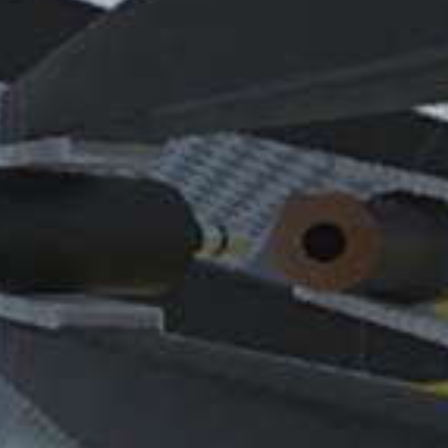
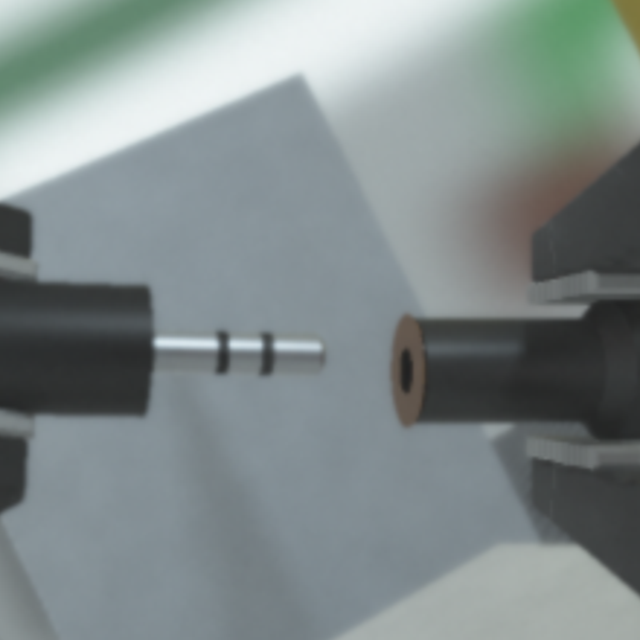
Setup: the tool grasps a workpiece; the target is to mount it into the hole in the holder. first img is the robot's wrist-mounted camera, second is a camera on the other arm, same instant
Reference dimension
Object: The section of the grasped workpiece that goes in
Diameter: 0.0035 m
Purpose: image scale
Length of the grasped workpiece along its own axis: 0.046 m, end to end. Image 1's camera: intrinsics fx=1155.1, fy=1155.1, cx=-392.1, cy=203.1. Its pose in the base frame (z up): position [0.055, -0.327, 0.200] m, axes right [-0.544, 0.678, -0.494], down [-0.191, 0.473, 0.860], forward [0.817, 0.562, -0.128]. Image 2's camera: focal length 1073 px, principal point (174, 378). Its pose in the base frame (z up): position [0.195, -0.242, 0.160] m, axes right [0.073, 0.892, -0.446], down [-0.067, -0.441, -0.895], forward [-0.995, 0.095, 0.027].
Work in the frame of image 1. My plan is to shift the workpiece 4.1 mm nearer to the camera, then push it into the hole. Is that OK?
No. Tilt the workpiece's back end 4° nearer to the camera, pivoting on its tip. Then make that move, and push it straight in.
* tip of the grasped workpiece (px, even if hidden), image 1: (236, 239)
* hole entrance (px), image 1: (323, 242)
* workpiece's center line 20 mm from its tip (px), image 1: (99, 234)
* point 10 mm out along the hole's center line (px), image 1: (271, 238)
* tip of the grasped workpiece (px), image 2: (321, 355)
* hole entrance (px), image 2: (406, 370)
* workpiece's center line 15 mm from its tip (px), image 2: (133, 350)
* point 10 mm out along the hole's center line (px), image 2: (288, 371)
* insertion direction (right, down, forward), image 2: [1.00, 0.00, 0.07]
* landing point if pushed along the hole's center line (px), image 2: (421, 355)
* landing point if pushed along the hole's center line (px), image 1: (278, 242)
